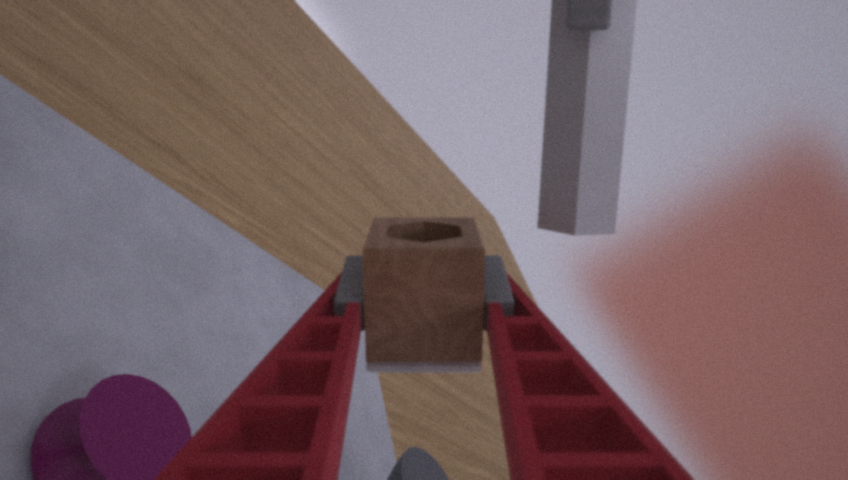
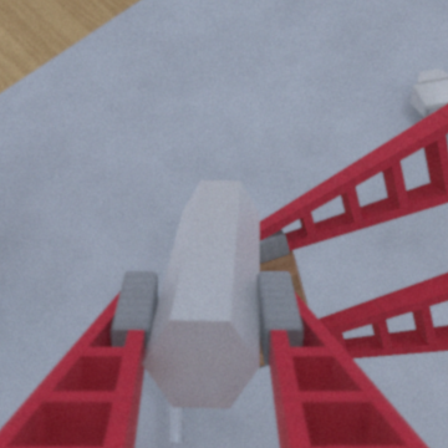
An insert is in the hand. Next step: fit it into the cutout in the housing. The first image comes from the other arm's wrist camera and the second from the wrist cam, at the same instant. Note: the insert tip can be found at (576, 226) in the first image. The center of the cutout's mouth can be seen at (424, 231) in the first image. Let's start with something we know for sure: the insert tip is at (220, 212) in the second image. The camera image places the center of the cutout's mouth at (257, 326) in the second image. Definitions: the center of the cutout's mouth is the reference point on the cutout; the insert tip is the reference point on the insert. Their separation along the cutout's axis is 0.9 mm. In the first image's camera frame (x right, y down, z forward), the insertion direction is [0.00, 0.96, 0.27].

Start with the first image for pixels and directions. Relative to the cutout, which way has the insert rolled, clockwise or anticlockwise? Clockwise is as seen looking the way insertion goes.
Clockwise
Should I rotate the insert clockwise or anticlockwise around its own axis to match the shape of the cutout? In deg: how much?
Anticlockwise, 16°
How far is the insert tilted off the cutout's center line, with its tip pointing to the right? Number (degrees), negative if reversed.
-1
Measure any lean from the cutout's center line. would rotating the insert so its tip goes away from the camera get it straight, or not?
yes
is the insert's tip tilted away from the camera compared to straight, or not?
no
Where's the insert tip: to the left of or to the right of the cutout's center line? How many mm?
Right, 32.9 mm
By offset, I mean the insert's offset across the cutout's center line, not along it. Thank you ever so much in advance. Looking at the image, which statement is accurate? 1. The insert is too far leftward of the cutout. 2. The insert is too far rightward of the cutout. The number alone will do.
2
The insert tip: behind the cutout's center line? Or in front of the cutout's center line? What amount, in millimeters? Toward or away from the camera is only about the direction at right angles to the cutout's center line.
Behind, 4.6 mm
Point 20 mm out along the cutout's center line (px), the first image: (424, 138)
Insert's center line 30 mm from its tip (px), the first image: (587, 84)
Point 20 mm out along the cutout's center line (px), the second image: (261, 369)
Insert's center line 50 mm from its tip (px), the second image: (207, 311)
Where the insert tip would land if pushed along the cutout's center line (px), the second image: (220, 210)
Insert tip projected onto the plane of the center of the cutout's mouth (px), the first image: (576, 230)
